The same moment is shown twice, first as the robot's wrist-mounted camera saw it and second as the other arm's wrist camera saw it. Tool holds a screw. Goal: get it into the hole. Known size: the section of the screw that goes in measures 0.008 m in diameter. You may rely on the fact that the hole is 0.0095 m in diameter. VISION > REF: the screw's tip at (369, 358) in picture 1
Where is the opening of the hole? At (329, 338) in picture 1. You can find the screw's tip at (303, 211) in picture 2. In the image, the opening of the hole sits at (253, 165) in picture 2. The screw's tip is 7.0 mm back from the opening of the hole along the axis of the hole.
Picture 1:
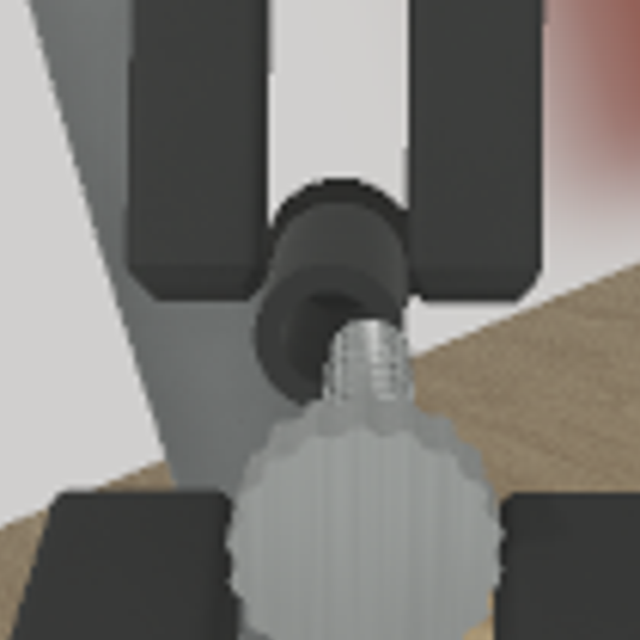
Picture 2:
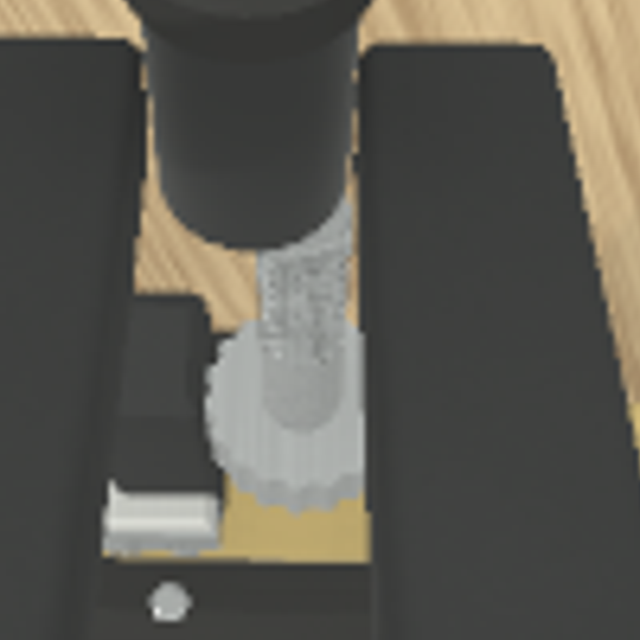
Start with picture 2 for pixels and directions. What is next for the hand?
Shift the screw 4.0 mm left. Then guide it straight in.
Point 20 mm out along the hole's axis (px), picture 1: (320, 404)
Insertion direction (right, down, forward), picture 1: [0.04, -0.37, 0.93]
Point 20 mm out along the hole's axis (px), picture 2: (255, 279)
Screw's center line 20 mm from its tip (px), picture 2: (302, 315)
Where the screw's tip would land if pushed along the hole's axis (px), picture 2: (305, 168)
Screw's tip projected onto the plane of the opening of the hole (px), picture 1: (370, 337)
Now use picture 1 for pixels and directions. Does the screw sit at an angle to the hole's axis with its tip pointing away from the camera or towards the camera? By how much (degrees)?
0°
